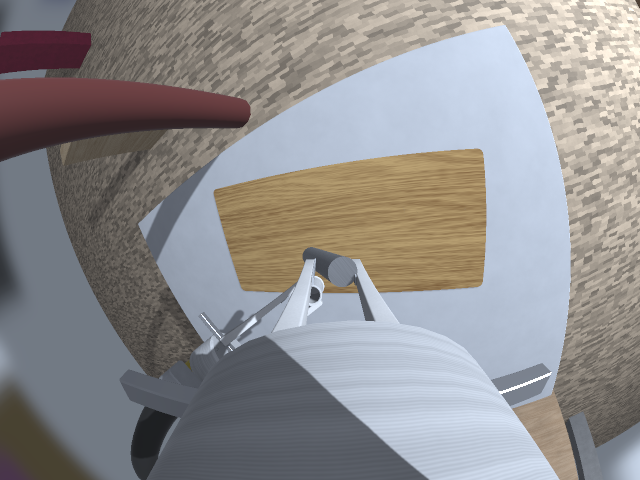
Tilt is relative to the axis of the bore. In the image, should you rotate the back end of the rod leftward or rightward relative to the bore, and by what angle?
Leftward, 14°
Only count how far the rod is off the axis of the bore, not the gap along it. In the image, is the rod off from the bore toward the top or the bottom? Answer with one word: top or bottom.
top
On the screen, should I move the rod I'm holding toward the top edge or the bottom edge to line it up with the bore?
bottom
